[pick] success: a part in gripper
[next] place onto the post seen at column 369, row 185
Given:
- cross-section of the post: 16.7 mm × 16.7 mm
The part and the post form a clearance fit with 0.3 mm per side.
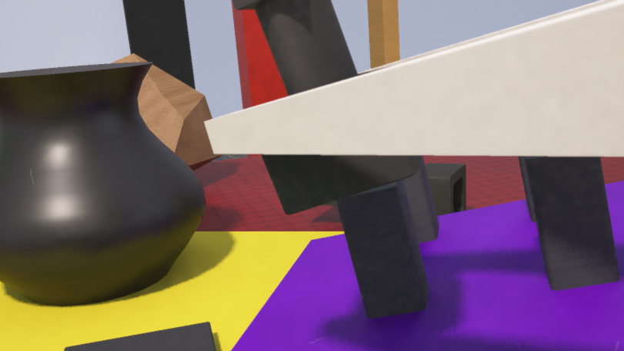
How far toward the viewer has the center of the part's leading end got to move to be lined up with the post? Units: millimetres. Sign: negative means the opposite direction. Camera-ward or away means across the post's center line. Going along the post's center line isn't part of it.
-40.7
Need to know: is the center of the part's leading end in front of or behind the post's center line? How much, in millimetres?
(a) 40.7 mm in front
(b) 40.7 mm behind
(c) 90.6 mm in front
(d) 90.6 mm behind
a
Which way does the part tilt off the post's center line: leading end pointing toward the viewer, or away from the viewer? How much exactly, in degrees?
0°
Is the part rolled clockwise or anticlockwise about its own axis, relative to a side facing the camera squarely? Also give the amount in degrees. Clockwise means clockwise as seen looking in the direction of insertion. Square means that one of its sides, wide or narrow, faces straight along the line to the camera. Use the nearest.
clockwise, 14°
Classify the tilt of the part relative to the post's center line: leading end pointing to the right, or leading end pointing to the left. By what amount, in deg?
right, 6°
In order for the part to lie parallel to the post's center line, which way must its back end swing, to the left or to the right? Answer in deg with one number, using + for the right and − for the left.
6
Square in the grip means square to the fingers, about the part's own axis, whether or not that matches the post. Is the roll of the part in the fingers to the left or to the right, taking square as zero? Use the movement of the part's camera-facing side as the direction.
right
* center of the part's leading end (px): [360, 178]
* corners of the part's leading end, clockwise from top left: [315, 180], [427, 143], [417, 174], [283, 217]
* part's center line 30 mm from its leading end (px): [306, 36]
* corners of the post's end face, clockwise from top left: [345, 183], [402, 171], [395, 186], [333, 199]
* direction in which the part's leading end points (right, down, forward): [0.36, 0.91, 0.22]
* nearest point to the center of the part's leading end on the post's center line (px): [359, 147]
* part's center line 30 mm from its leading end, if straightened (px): [322, 30]
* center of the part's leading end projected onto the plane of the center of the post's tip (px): [372, 226]
